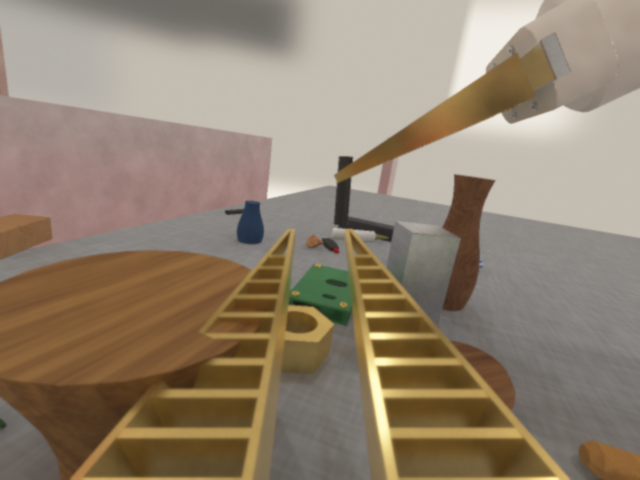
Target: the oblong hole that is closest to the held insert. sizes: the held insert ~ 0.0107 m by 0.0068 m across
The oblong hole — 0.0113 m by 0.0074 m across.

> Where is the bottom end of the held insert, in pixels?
[340, 224]

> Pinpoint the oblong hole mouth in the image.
[329, 296]

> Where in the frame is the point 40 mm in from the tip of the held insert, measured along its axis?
[345, 168]

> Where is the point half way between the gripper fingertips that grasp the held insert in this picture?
[337, 178]

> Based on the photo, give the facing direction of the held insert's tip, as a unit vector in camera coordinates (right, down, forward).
[-0.07, 0.98, 0.20]

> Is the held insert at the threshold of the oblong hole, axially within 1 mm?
No

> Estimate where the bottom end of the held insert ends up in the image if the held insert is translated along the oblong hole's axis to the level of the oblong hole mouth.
[329, 295]

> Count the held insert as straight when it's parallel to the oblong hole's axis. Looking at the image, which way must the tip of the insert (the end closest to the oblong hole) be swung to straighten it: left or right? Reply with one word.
left

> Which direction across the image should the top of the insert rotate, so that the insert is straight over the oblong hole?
Right

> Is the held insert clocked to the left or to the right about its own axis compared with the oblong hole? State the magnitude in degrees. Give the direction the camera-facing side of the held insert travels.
Hard to tell from this view: probably between 23° left and 9° right. I'd look again from closer, or from another side.

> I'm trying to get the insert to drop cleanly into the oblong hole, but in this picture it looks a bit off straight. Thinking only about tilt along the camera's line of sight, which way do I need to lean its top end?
Toward the camera

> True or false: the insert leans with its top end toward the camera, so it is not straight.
False

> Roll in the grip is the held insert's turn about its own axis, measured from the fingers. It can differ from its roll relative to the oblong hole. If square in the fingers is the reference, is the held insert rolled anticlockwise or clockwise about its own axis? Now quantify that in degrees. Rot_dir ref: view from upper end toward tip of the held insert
Can't tell exactly from this view: probably between 43° clockwise and 11° clockwise. I'd look again from closer, or from another side.
